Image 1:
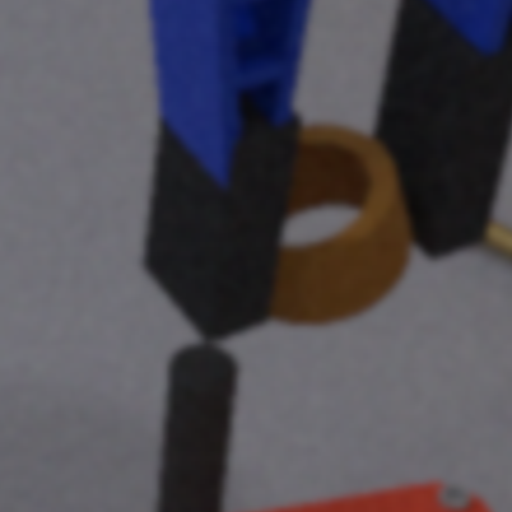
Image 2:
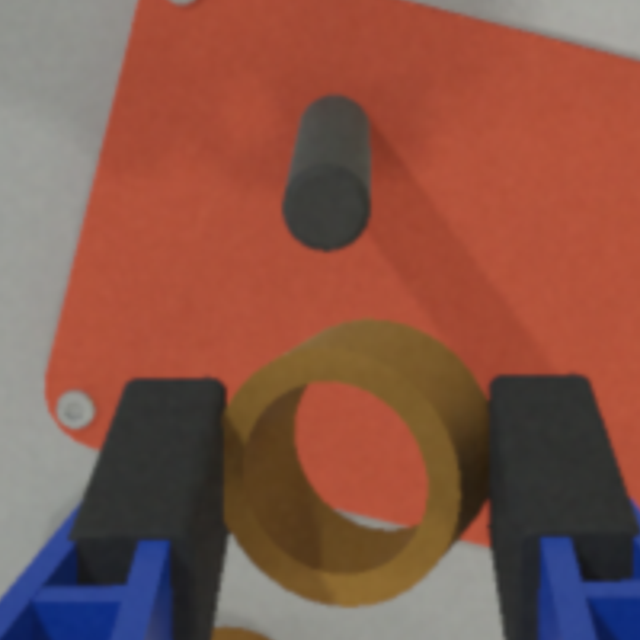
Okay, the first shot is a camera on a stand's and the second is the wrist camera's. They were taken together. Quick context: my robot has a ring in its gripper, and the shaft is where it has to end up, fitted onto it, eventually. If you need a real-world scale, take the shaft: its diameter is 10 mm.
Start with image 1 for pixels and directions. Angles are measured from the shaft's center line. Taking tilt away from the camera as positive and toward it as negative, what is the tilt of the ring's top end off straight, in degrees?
-10°
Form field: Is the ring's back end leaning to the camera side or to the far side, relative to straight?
The back end leans 10° to the camera side.
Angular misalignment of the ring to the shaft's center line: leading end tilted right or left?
Right
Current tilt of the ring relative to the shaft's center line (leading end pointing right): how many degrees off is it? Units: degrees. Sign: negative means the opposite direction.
17
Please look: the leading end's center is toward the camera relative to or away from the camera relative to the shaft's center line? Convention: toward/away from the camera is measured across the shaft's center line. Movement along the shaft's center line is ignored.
Toward
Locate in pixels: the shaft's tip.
(204, 361)
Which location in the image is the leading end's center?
(323, 257)
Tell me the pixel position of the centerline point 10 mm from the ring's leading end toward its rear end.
(307, 206)
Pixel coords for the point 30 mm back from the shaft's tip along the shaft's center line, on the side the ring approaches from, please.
(221, 196)
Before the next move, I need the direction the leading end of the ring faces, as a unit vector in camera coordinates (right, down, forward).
[0.25, 0.59, 0.77]
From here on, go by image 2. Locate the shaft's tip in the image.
(326, 209)
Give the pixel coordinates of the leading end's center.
(380, 439)
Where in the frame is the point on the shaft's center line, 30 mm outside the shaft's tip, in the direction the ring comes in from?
(319, 276)
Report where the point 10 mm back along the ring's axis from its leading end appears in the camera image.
(344, 469)
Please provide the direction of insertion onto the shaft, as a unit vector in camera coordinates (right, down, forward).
[-0.01, -0.13, 0.99]
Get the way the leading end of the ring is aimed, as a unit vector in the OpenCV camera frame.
[0.33, -0.08, 0.94]
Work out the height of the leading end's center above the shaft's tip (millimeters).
29 mm
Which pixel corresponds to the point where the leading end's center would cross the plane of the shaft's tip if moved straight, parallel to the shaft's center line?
(377, 351)
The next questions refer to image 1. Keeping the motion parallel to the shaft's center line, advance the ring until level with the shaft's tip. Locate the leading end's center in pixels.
(300, 419)
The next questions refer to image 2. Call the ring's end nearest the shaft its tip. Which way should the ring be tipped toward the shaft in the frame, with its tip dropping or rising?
rising
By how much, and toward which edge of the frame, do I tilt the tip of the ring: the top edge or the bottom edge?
3° toward the top edge
